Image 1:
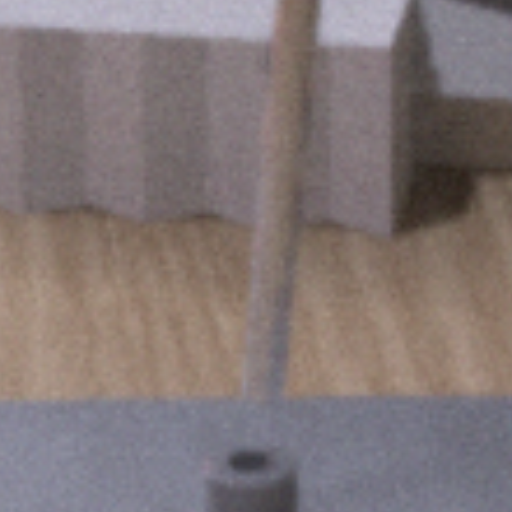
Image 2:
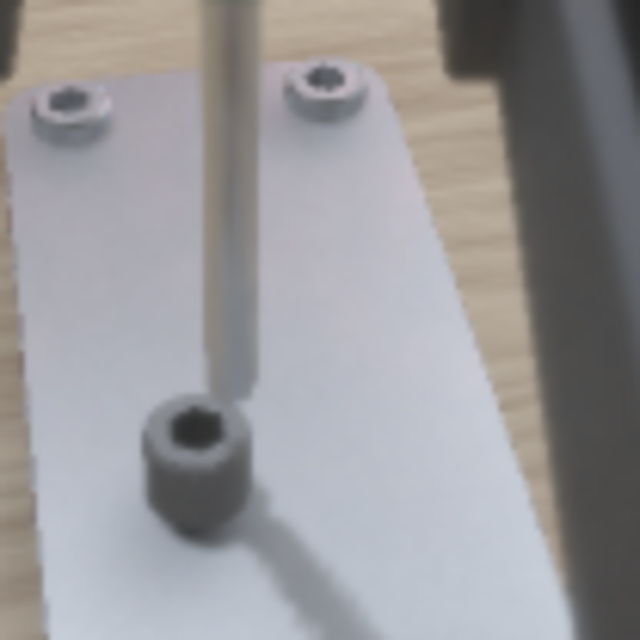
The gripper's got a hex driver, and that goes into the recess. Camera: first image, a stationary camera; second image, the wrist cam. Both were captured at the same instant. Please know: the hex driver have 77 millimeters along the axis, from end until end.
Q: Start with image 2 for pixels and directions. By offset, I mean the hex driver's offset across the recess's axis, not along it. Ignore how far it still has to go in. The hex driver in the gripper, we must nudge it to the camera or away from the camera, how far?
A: Away from the camera, 0.7 mm.
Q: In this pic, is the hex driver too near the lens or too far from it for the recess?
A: Too near
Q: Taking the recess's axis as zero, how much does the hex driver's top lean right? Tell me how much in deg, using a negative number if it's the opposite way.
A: 0
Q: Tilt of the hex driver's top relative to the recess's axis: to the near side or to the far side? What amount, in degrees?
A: 5° to the near side
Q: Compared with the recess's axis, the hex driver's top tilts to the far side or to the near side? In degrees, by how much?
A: 5° to the near side
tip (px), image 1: (262, 398)
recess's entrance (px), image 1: (251, 462)
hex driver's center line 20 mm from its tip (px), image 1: (284, 154)
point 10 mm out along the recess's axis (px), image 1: (250, 340)
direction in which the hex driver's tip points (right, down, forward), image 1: [-0.06, 0.95, 0.30]
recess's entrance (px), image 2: (197, 429)
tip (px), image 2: (231, 386)
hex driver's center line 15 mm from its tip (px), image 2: (230, 214)
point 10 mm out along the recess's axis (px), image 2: (196, 310)
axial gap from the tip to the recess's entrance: 4.3 mm
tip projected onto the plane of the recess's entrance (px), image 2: (231, 436)
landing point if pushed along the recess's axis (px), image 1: (263, 449)
